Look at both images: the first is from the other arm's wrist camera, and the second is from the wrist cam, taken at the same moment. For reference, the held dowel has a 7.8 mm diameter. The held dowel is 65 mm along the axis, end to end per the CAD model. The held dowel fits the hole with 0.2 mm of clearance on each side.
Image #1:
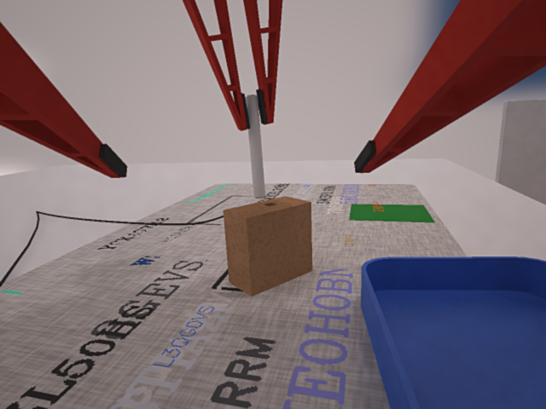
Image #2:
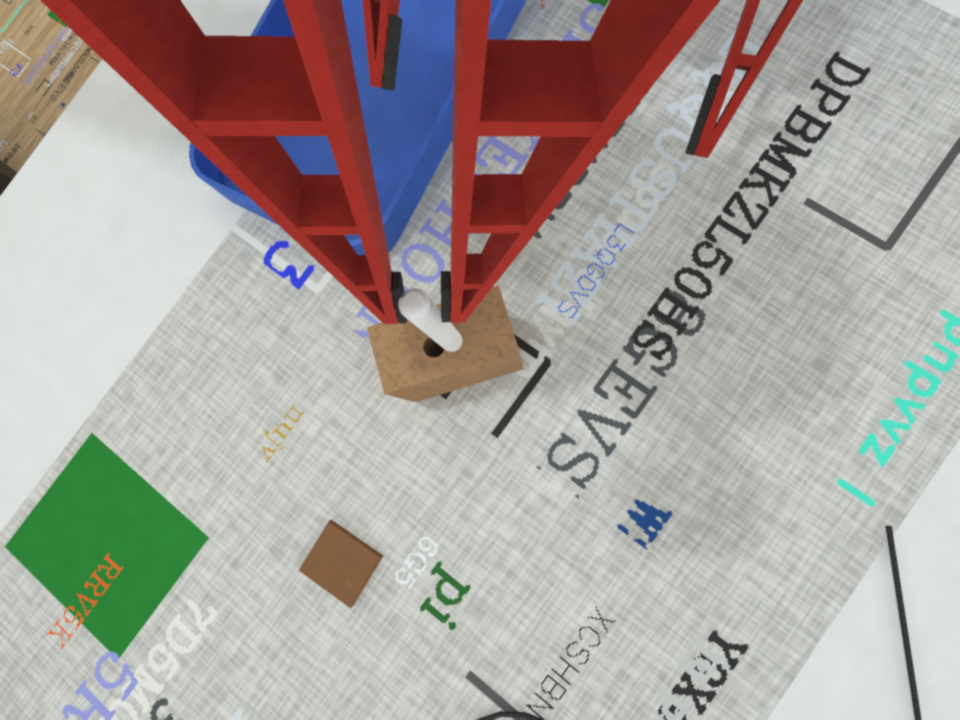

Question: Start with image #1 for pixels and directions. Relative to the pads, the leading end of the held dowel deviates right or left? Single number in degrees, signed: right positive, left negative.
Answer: -9
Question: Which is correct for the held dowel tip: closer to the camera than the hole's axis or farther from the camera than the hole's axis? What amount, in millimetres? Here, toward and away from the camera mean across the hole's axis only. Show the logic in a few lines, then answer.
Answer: Image #1: leading end at [259, 197], hole at [270, 204]
Image #2: leading end at [452, 341], hole at [434, 346]
Let g be the gap along the axis, d the offset away from image #1's camera, and s the offset to the right in image #1
s ≈ -7.0 mm
In image #1 it looks 4.7 mm out along the axis: 0.97 g + 0.24 d = 4.7
In image #2 it looks -5.7 mm across the axis (down is positive): 0.94 d + 0.35 s = -5.7
Solving: g = 5.7 mm, d = -3.5 mm
So: closer, 3.5 mm
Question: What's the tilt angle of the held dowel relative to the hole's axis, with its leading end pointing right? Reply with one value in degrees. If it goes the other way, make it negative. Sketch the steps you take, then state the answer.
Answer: Leading end at [259, 197]
50 mm back along its center line: [253, 119]
If it were straight, that would be at [255, 119]
The difference has a component of 2.1 px left
At about 1.61 px/mm, that's 2.1 / 1.61 = 1.3 mm
Its back end leans asin(1.3 / 50) = 1° that way, so its leading end points right
So: +1
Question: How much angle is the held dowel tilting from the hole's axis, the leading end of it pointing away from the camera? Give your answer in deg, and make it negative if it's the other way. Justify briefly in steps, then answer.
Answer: If it were straight, the held dowel would be seen about 77° from end-on
It's seen about 78° from end-on
Its back end leans 78 - 77 = 1° farther from the camera, so its leading end points closer to the camera
So: -1
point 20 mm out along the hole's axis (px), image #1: [269, 174]
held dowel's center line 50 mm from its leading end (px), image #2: [425, 314]
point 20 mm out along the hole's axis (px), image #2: [422, 337]
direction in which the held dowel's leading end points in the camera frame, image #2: [0.10, 0.10, 0.99]
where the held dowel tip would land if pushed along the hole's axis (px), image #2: [454, 344]
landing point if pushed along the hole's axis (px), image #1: [260, 206]
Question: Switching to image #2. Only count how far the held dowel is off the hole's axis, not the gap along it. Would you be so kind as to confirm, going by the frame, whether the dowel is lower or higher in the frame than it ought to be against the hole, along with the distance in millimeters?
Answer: Higher, 0.9 mm
